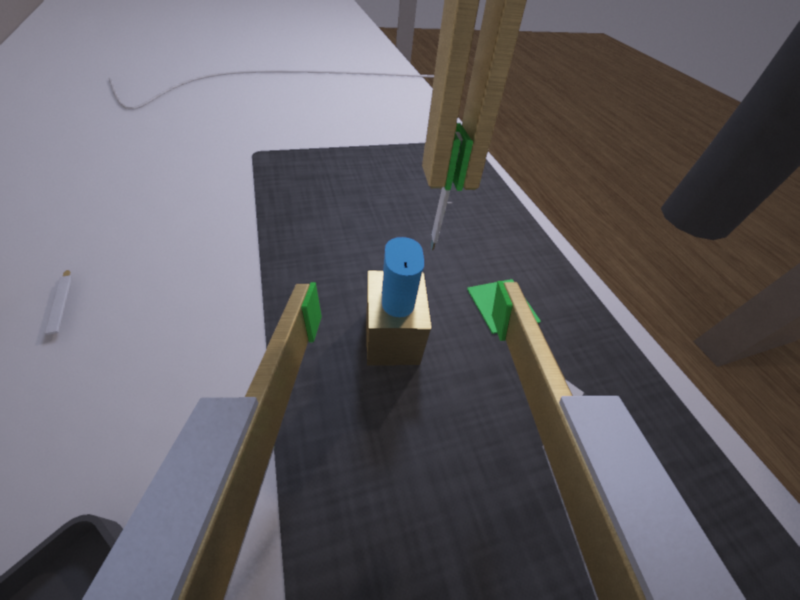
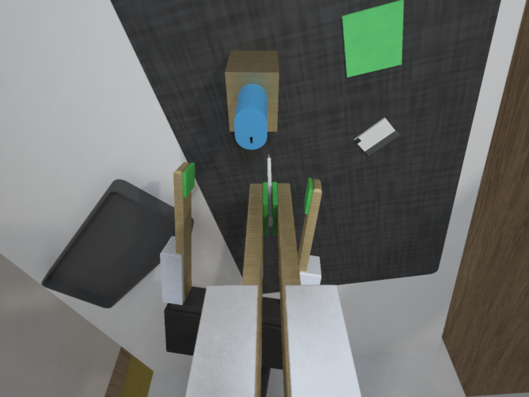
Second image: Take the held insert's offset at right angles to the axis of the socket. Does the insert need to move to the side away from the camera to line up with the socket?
No
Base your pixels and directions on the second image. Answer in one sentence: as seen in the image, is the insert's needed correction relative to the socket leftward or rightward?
Its needed correction is leftward.
